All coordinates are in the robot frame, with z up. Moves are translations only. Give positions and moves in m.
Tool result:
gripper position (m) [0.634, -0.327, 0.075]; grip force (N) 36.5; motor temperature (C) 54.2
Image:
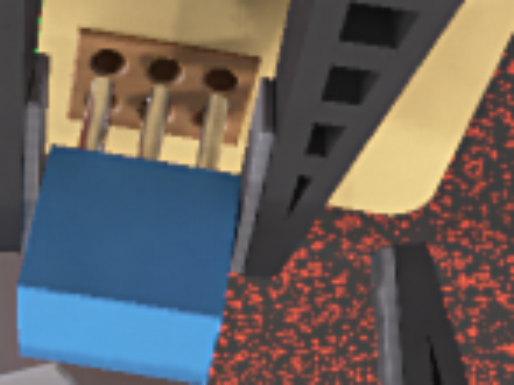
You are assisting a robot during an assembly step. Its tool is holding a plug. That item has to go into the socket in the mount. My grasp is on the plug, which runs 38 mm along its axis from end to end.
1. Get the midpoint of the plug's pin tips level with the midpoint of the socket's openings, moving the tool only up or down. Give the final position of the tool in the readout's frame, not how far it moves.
[0.634, -0.327, 0.071]
